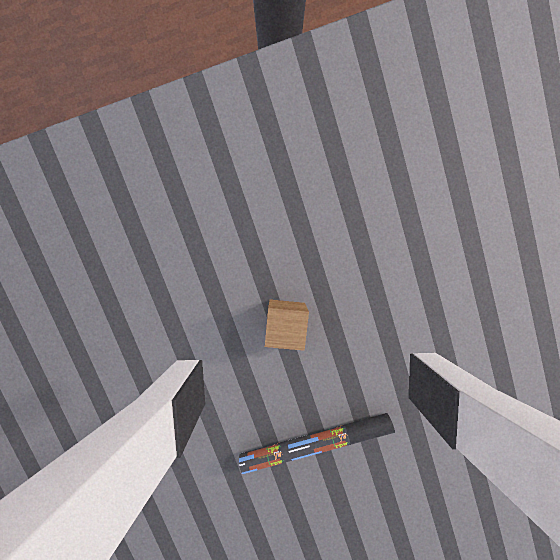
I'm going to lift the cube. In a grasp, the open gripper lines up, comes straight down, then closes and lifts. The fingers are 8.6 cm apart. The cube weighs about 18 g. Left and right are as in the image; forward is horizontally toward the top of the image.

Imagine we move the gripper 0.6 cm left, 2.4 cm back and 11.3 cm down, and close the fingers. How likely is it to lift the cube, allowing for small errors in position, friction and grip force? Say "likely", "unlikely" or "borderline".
likely
